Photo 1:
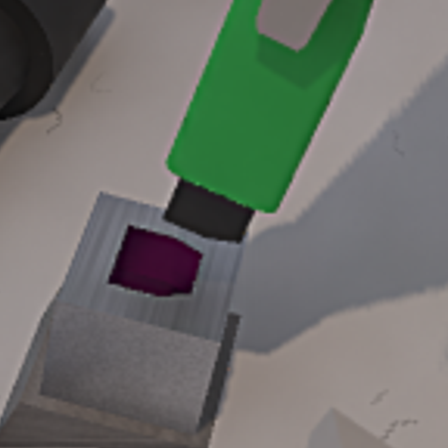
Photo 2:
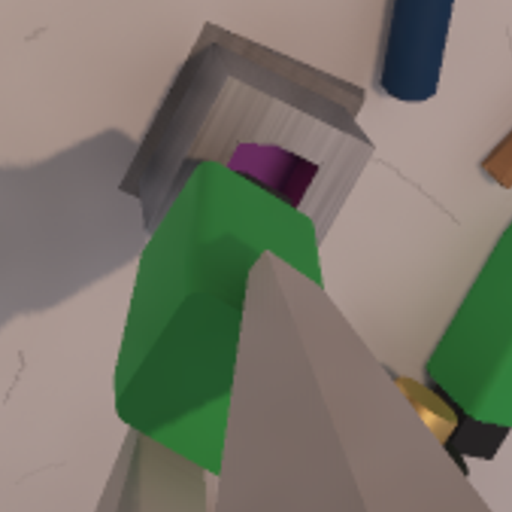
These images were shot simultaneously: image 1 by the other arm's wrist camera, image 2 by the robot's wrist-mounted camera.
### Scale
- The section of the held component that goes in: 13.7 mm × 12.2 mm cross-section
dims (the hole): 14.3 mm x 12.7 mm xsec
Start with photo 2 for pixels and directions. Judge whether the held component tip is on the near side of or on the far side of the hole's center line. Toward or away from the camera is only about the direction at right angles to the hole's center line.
Near side

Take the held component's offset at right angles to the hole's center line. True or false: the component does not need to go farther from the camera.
False

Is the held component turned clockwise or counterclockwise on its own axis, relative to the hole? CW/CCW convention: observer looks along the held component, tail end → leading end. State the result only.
Clockwise

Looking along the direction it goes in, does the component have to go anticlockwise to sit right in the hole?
Yes

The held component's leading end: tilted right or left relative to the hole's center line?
Right

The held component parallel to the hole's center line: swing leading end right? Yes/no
No

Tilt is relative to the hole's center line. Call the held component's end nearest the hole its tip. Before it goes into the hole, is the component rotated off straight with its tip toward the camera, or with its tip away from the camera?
It's rotated with its tip away from the camera.
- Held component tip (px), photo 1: (209, 210)
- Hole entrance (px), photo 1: (157, 263)
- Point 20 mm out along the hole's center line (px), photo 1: (180, 165)
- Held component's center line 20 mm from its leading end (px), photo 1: (254, 110)
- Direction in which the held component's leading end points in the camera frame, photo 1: [-0.36, 0.76, 0.55]
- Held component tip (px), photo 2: (228, 216)
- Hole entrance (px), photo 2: (260, 189)
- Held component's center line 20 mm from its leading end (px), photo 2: (225, 274)
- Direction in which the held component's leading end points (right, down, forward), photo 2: [0.03, -0.23, 0.97]
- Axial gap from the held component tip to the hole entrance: 11.0 mm
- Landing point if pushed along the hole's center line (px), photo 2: (219, 188)
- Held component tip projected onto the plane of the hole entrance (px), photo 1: (196, 263)

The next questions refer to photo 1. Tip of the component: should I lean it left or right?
Right.
